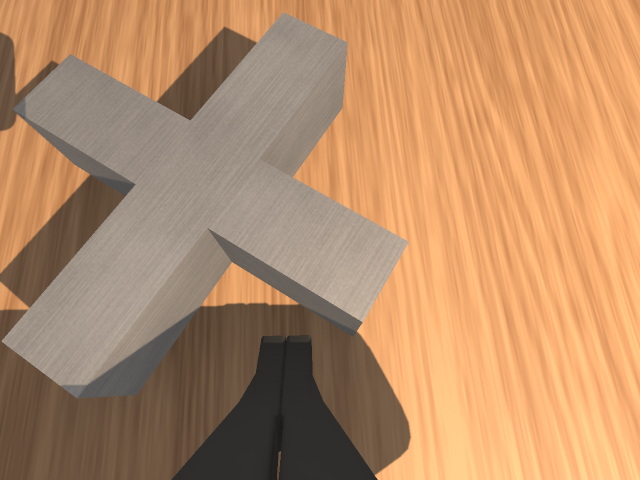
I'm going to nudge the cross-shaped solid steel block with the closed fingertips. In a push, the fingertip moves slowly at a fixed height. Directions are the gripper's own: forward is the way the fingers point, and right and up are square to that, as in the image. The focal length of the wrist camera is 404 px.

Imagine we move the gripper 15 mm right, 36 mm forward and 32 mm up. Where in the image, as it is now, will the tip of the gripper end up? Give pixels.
(331, 208)

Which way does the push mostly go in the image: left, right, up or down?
up

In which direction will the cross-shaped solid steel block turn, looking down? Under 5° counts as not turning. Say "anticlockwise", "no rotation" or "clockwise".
anticlockwise
